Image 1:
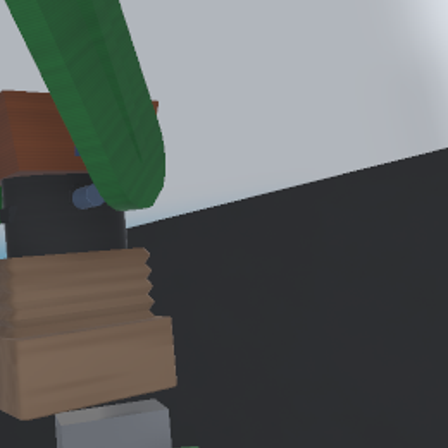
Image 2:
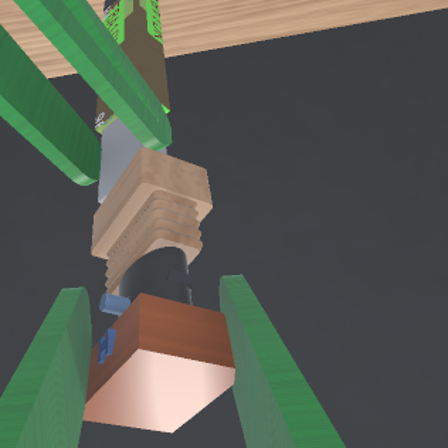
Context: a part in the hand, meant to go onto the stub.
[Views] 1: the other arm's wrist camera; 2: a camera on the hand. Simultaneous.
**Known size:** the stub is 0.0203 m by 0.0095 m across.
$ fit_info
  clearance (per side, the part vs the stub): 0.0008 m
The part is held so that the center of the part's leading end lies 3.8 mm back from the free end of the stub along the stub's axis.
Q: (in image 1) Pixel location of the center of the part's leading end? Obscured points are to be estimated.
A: (81,394)

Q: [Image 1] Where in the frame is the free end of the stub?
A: (110,411)

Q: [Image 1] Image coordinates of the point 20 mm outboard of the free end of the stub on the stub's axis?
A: (102,307)

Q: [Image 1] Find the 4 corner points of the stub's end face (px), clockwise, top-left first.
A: (54,413), (154,398), (168,409), (60,425)

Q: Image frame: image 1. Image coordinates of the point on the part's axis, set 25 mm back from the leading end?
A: (70,264)

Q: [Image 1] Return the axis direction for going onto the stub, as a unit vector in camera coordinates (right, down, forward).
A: [0.08, 1.00, -0.04]

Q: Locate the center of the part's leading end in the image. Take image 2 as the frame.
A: (148,193)

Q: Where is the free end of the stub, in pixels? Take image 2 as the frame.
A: (133,191)

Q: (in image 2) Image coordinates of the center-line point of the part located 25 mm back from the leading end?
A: (151,269)

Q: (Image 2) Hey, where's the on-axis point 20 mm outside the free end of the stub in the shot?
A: (133,247)

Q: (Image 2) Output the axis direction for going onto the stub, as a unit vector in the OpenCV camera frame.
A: [-0.07, -0.61, 0.79]

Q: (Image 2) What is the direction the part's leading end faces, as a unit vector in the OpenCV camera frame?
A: [-0.07, -0.61, 0.79]

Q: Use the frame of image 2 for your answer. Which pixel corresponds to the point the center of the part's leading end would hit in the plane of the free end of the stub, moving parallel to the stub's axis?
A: (148,184)

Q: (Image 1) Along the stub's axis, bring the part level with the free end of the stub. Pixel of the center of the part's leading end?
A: (82,414)

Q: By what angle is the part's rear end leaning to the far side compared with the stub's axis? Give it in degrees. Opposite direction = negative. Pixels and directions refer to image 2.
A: 0

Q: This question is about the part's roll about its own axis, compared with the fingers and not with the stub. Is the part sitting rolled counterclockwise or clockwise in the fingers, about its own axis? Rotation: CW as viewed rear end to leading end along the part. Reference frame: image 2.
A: clockwise

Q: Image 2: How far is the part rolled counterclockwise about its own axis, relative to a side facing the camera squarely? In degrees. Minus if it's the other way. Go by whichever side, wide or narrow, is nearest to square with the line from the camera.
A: -29

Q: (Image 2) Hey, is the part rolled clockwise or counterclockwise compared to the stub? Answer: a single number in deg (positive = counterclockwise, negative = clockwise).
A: 17

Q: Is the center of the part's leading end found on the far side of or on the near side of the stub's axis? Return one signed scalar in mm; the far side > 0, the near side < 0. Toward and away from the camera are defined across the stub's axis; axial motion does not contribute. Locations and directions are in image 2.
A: -2.9

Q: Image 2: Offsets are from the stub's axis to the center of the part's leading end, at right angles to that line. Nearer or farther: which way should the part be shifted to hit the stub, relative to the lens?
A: Farther

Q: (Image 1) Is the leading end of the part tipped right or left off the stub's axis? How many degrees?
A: 0°
